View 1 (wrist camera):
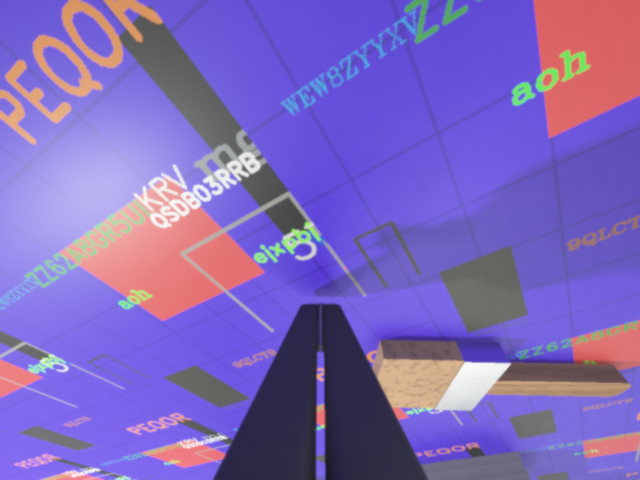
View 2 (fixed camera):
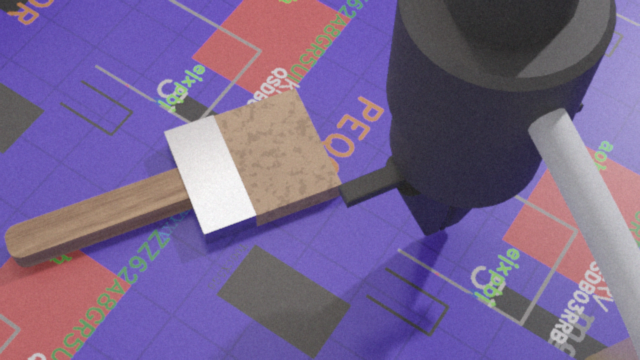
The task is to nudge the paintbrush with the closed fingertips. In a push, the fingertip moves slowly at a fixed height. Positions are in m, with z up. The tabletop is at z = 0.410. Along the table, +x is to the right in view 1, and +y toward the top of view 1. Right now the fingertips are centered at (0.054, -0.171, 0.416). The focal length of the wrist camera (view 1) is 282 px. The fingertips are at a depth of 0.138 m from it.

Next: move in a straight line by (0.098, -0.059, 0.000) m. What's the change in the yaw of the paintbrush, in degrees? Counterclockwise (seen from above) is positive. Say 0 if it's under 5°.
0

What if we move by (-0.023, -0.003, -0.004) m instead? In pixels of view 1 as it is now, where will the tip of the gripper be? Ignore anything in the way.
(275, 303)
